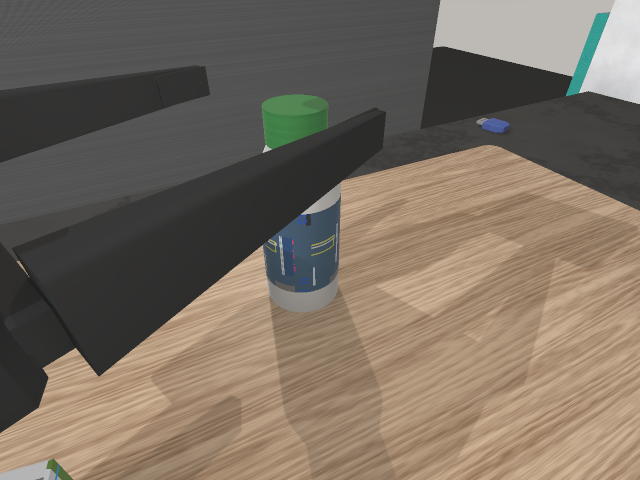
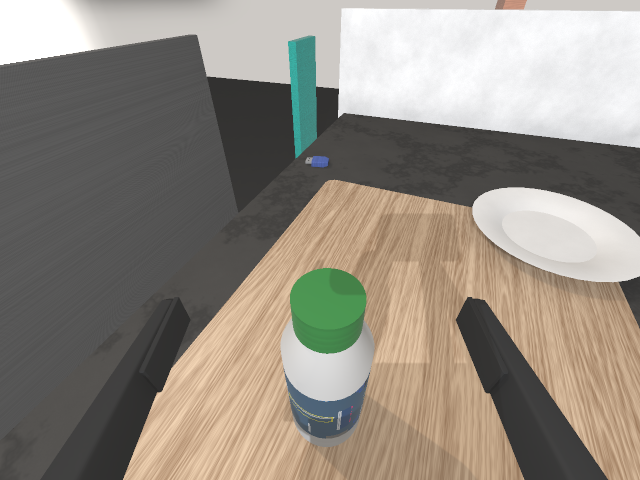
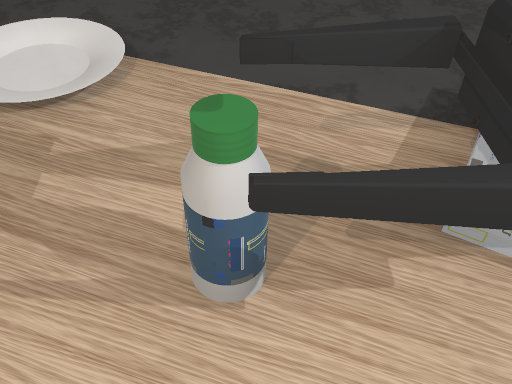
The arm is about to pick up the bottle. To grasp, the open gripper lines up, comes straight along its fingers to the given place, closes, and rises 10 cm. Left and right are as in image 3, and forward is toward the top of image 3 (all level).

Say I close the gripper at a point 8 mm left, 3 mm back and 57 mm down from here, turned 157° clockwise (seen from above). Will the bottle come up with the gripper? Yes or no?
Yes
